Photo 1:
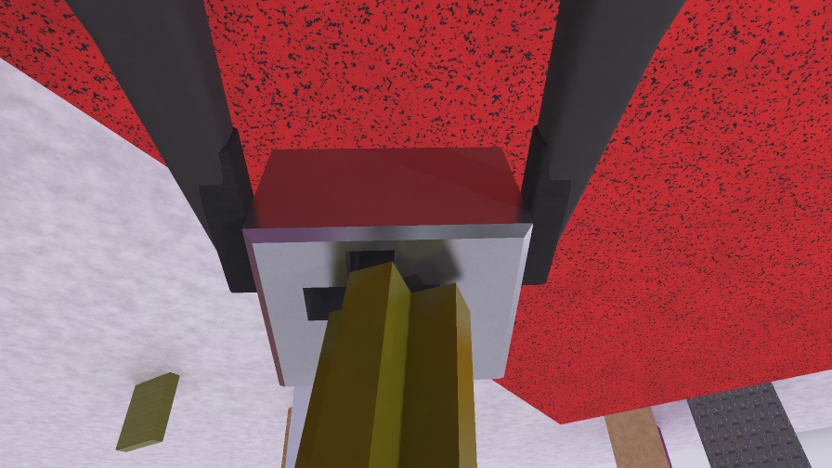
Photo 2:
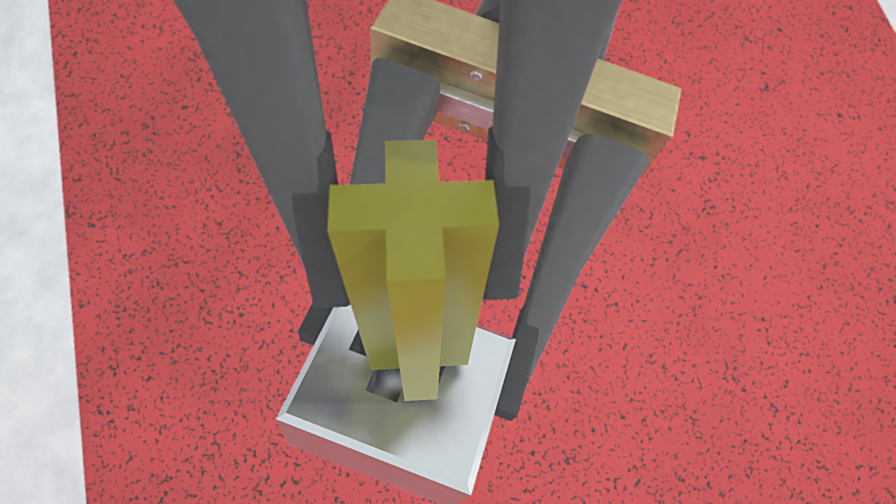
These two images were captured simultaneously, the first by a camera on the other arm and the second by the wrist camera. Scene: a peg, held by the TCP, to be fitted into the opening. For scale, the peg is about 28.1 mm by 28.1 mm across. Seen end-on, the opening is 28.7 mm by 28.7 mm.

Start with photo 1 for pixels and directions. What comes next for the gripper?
Tilt the peg's tail end 6 degrees to the right and 5 degrees nearer to the camera, pivoting on its leading end. Turn it 23 degrees clockwise, as seen from its tail end. Move the peg 5.6 mm to the left and 0.9 mm further from the camera. Then push it straight in.

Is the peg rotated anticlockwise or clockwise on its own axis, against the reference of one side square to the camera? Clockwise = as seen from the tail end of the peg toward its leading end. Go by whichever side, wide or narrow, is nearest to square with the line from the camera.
Anticlockwise
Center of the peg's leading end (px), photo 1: (399, 312)
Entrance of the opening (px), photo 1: (372, 302)
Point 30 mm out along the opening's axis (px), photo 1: (369, 429)
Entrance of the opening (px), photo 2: (399, 352)
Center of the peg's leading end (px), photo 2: (419, 352)
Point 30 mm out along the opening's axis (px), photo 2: (408, 310)
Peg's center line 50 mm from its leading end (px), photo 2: (416, 276)
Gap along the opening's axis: 3.8 mm
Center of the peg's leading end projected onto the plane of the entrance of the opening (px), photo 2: (417, 356)
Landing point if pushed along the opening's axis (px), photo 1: (398, 299)

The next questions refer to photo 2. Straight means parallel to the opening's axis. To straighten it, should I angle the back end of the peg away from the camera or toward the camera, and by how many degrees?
Away from the camera, 4 degrees

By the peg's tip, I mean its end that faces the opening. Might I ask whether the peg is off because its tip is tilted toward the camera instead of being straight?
No
